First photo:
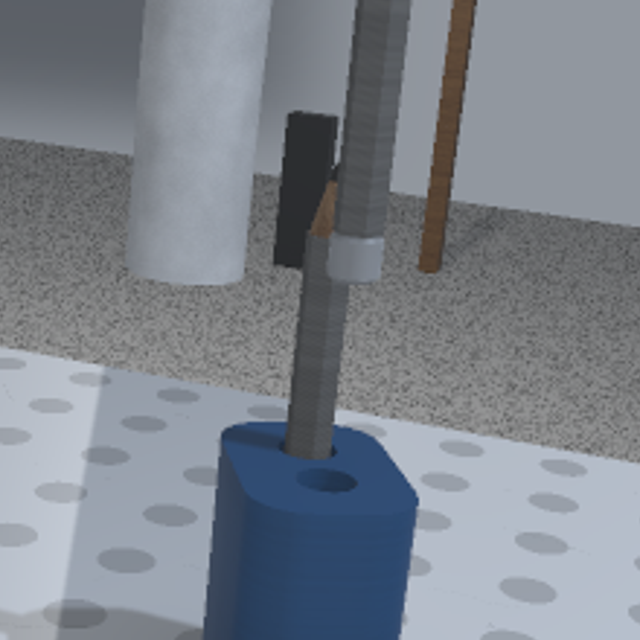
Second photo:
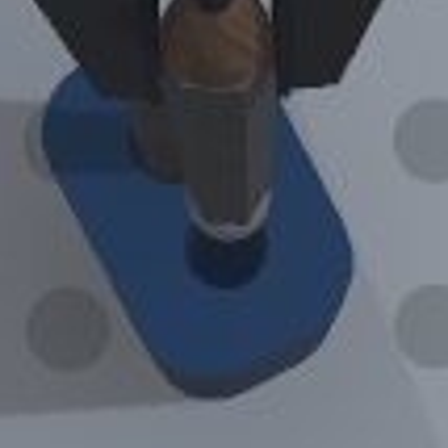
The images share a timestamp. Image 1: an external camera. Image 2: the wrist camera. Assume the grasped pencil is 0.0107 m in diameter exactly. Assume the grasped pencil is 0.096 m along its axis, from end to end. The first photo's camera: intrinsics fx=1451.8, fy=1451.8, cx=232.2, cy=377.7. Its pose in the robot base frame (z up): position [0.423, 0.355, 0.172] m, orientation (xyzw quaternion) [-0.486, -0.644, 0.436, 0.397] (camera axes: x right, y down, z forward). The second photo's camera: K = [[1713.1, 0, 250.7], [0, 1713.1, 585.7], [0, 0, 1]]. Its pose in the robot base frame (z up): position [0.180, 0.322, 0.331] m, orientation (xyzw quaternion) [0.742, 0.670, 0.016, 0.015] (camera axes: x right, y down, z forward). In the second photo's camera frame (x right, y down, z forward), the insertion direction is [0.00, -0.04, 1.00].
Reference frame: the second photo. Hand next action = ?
It's lined up and straight, so guide it straight in.
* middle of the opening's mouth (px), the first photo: [326, 480]
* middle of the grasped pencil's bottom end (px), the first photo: [352, 279]
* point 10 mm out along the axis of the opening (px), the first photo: [331, 435]
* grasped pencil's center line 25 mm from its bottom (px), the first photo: [366, 155]
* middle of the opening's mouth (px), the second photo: [225, 246]
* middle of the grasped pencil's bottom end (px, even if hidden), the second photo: [228, 200]
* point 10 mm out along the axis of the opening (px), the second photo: [224, 236]
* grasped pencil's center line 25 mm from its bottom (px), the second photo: [225, 163]
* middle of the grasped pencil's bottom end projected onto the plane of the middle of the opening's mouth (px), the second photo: [231, 251]
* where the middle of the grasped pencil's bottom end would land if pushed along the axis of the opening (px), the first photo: [329, 482]
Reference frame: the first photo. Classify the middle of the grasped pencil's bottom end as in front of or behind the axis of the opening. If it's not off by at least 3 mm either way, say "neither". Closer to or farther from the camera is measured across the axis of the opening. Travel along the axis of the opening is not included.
neither
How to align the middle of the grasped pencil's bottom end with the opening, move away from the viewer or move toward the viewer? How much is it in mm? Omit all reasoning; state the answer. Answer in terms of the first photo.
away, 0.9 mm
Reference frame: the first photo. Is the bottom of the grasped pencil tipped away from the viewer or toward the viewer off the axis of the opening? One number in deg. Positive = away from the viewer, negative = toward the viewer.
0.3
